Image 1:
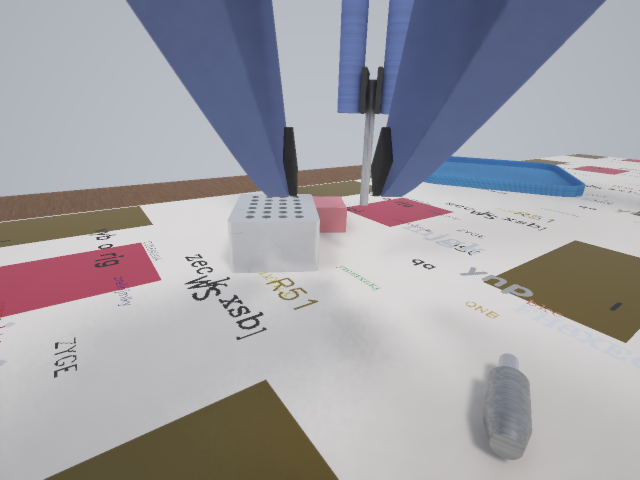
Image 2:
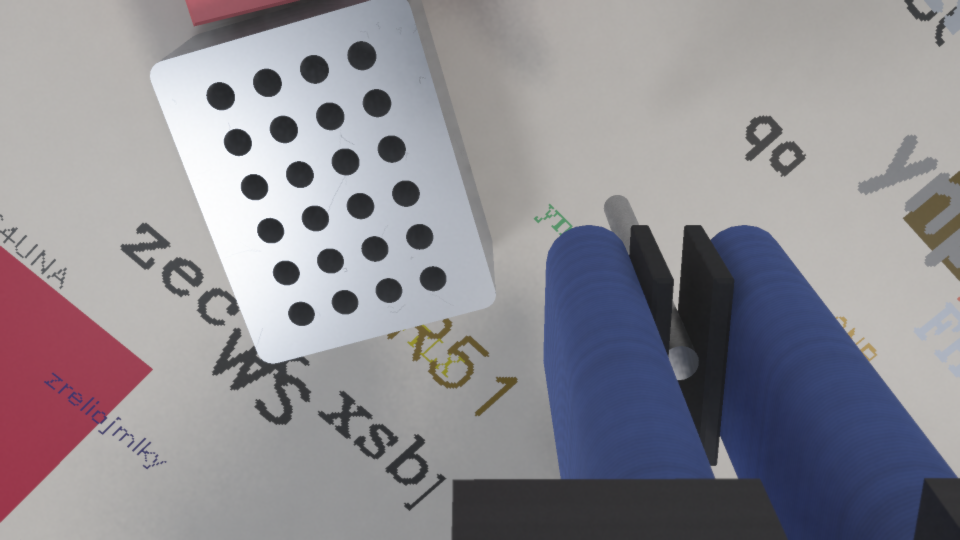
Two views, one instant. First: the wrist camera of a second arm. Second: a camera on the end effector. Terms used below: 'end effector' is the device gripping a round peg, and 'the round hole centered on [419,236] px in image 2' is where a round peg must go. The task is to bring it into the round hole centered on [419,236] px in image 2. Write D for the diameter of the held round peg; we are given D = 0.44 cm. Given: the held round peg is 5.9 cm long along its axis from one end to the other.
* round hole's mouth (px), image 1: [298, 212]
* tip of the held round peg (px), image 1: [363, 204]
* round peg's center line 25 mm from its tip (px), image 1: [367, 155]
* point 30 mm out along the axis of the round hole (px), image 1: [298, 153]
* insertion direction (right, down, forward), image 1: [-0.03, 0.93, 0.36]
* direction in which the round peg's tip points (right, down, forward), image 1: [-0.03, 0.93, 0.36]
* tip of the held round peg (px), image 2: [616, 207]
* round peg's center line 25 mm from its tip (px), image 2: [638, 260]
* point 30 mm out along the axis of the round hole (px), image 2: [411, 305]
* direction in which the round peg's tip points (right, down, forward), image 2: [-0.01, -0.36, 0.93]
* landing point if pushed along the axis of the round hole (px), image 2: [613, 199]
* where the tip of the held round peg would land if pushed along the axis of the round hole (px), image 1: [363, 213]
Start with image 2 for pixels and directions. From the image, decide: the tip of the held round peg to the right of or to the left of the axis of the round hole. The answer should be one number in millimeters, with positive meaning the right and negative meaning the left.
33.7
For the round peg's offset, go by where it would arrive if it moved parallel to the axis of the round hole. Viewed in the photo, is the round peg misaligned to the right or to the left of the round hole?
Right
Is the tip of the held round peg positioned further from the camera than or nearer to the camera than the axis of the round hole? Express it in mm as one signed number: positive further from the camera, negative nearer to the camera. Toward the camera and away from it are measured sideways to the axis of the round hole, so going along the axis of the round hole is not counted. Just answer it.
-2.2
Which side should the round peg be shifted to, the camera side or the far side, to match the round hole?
The far side, 2.2 mm.
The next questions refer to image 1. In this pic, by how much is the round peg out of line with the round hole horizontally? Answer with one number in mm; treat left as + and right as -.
-33.7 mm
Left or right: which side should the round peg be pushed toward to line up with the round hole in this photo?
left
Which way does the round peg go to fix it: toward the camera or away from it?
Toward the camera, 2.3 mm.
